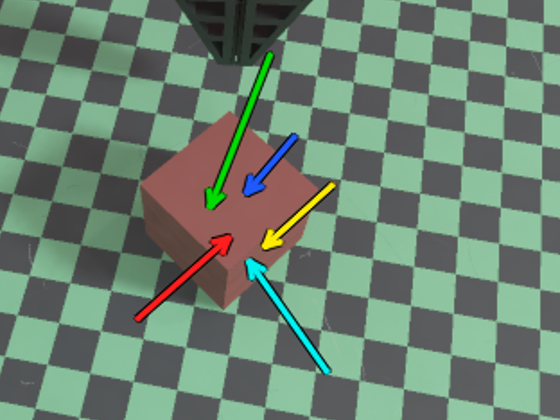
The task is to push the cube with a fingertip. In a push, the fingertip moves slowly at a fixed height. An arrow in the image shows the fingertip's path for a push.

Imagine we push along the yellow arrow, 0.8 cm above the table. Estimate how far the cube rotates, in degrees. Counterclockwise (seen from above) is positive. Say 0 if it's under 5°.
-45
